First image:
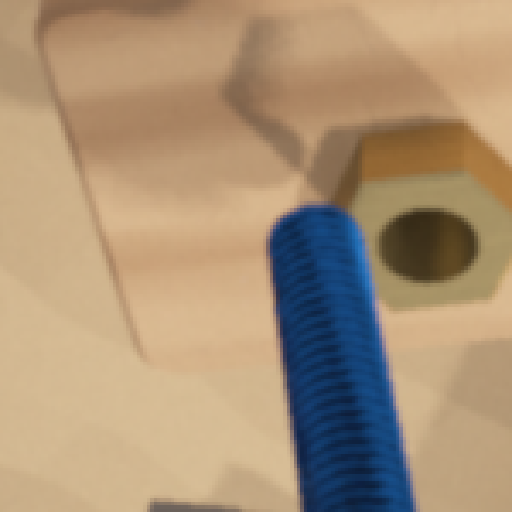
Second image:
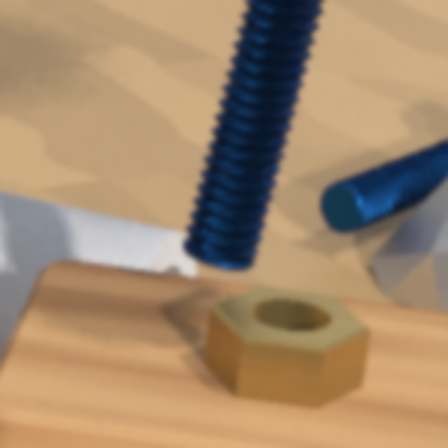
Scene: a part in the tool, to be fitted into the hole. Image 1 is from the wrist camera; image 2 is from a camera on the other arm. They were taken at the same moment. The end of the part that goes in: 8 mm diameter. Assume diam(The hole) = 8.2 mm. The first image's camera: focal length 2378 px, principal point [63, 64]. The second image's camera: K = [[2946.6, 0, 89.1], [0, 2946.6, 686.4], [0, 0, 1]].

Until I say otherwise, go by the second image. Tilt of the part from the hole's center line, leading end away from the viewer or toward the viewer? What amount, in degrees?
4 degrees toward
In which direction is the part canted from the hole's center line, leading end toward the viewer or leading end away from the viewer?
toward
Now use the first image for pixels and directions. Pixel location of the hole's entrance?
[428, 246]
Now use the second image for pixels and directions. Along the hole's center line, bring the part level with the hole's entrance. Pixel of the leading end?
[214, 286]
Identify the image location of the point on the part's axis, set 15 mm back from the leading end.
[254, 117]
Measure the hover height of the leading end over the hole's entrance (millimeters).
3
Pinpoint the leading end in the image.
[217, 257]
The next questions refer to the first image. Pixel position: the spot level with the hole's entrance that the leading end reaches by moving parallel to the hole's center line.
[314, 215]
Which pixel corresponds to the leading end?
[314, 240]
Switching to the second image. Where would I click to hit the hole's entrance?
[290, 315]
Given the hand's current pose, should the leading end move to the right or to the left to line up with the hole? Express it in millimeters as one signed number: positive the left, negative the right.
-8
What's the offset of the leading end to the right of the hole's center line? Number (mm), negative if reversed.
-8
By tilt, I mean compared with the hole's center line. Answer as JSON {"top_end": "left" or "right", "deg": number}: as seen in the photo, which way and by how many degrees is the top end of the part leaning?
{"top_end": "right", "deg": 8}
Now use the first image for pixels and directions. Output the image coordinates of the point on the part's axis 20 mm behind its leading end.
[340, 402]
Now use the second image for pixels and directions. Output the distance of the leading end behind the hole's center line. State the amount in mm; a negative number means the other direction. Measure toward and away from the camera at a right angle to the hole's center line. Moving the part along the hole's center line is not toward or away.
5
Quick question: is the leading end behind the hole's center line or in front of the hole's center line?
behind
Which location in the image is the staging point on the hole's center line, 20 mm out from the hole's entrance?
[316, 124]
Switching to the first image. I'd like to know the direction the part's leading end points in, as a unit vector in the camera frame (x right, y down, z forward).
[-0.01, -0.52, 0.85]
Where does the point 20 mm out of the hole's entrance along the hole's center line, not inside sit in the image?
[433, 425]
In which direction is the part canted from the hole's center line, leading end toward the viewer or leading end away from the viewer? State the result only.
away
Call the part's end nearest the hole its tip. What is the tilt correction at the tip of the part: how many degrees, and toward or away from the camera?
5° toward the camera
